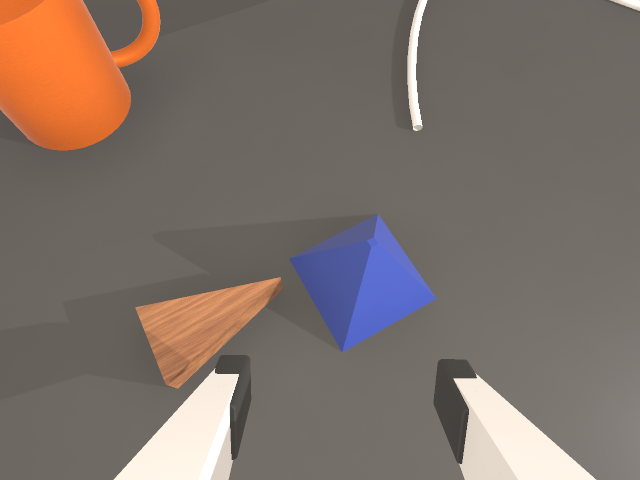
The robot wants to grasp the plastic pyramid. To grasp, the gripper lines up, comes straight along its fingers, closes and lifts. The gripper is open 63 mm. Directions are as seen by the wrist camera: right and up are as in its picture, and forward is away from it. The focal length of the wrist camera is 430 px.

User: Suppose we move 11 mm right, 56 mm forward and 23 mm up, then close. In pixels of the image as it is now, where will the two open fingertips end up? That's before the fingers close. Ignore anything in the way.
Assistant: [294, 291] and [427, 293]

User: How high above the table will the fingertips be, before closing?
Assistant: 24 mm

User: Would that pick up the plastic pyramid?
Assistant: No.
